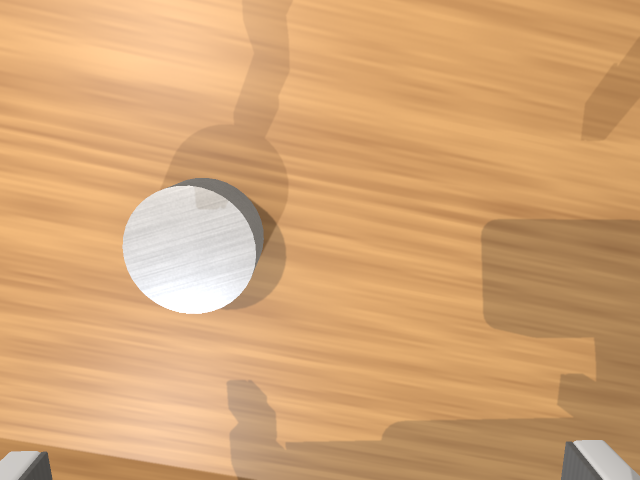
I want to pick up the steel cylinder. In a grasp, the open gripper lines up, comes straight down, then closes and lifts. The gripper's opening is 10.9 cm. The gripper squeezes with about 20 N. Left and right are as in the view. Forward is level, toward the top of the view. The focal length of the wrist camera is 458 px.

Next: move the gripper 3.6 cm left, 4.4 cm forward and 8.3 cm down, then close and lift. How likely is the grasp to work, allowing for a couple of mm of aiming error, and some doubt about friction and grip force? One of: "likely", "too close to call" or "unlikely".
too close to call

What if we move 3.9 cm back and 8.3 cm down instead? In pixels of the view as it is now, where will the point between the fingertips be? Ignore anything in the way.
(311, 404)

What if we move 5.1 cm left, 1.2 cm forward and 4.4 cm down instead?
(141, 331)

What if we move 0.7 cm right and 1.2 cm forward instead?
(339, 421)
